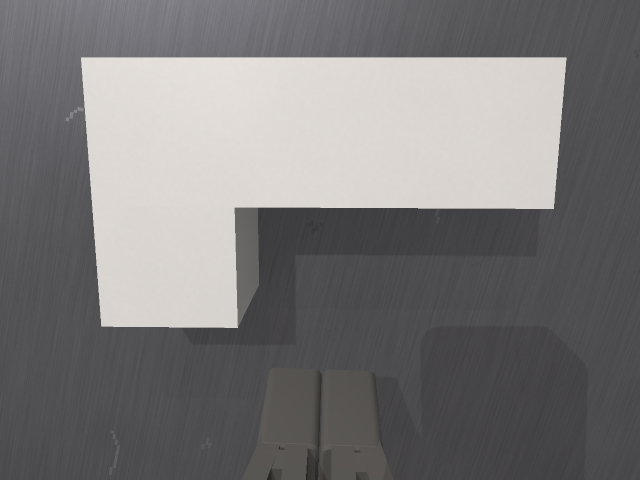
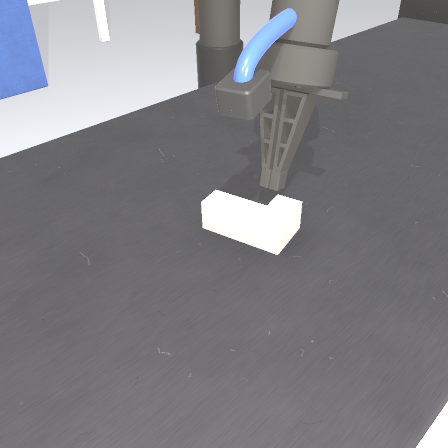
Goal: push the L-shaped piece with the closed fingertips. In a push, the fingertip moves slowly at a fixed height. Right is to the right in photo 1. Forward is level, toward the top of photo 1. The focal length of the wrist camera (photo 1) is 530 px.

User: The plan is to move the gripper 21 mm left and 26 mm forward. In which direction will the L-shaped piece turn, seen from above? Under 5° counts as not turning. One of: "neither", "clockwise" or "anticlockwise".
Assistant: clockwise

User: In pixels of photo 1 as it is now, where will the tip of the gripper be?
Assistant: [207, 271]

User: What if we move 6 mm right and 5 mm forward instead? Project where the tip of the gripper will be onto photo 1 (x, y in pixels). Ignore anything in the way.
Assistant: [351, 380]

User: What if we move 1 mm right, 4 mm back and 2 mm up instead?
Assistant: [326, 428]

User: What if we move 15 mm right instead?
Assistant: [401, 405]

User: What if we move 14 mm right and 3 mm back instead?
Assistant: [394, 422]
